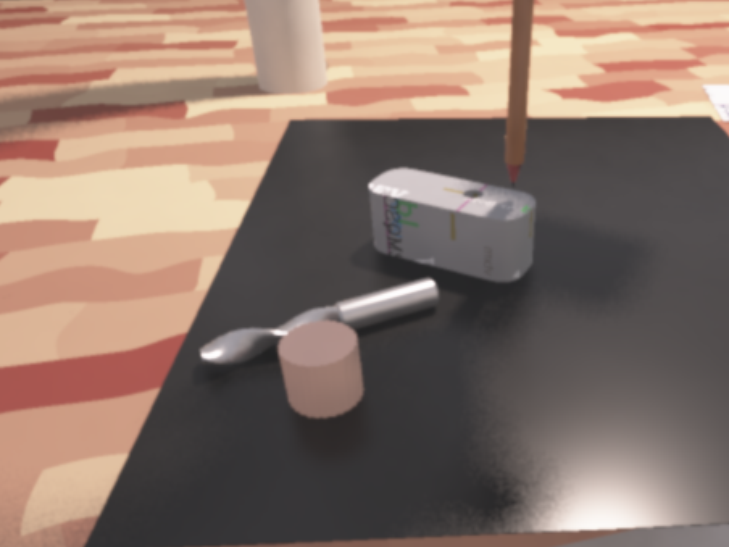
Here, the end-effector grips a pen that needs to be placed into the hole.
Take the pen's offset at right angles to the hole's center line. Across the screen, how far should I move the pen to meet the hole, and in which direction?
19 mm to the left
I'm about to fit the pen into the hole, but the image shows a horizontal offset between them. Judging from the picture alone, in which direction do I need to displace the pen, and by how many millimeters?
Left, 19 mm.
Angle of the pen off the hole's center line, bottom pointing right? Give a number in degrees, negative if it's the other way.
-1
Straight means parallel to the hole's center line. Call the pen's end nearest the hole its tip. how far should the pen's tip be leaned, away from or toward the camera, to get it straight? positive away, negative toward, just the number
-3°
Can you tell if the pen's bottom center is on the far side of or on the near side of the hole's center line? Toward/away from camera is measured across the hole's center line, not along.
Near side
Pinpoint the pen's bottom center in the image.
[512, 187]
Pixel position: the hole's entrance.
[473, 193]
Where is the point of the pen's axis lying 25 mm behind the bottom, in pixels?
[515, 135]
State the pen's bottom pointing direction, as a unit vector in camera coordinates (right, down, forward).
[-0.03, 0.77, 0.63]
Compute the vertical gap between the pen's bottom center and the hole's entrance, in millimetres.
5
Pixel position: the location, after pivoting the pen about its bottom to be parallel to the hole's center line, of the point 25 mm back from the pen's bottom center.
[514, 134]
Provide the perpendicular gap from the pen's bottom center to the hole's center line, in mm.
19
